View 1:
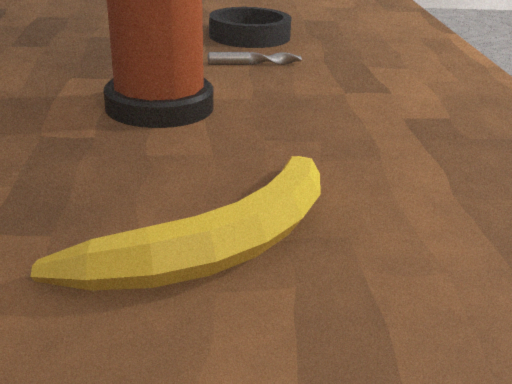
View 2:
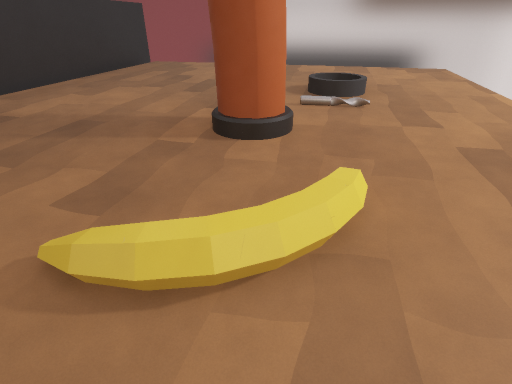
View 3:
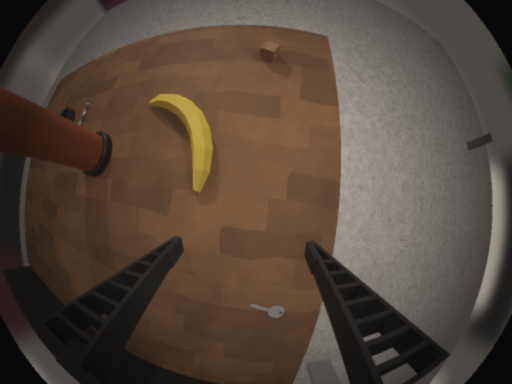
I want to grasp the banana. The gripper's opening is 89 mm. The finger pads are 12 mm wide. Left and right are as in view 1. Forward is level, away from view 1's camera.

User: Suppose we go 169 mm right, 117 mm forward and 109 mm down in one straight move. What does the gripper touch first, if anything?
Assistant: The banana
